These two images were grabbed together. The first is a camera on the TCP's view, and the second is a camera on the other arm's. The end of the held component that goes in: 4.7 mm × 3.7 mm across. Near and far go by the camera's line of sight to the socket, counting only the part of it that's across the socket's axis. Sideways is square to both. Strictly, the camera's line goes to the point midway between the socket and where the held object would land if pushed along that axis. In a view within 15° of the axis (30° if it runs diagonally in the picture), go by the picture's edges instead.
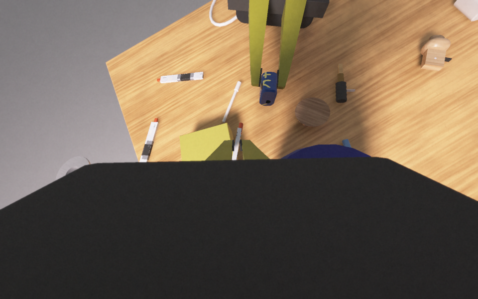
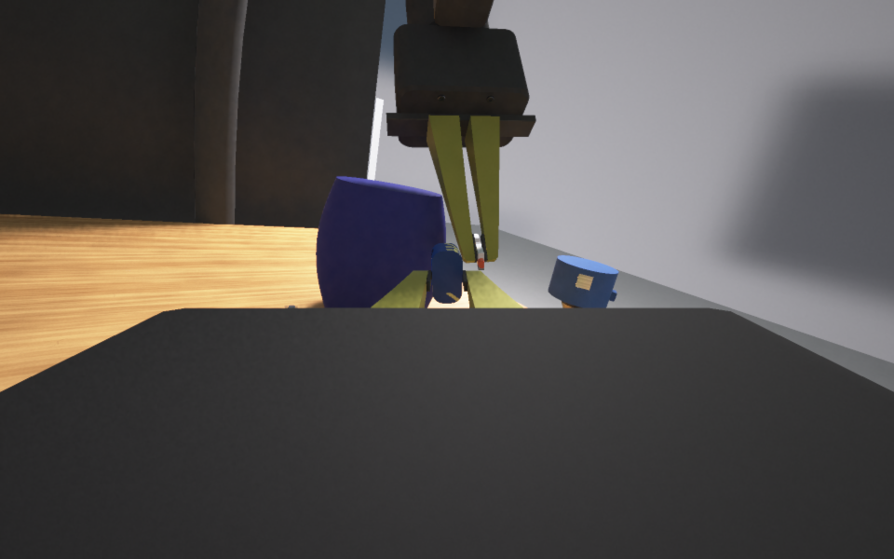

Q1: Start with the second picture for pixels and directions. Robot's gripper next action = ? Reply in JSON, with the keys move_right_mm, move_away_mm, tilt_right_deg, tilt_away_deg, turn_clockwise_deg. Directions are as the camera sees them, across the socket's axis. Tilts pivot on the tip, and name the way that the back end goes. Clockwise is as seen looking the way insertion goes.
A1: {"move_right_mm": -21.5, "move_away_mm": -10.3, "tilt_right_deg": -5, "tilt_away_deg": -3, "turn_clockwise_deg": -2}
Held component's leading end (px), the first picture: (240,123)
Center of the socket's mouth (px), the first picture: (267,101)
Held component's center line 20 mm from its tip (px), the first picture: (237,144)
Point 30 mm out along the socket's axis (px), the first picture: (267,131)
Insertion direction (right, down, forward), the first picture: [0.07, -0.95, 0.30]
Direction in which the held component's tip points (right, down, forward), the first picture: [0.17, -0.94, 0.29]
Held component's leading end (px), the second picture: (481,264)
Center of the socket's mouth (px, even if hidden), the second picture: (443,274)
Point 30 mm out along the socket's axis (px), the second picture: (441,260)
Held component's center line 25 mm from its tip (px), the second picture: (479,255)
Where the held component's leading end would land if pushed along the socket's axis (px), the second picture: (489,276)
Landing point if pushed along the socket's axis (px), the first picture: (242,101)
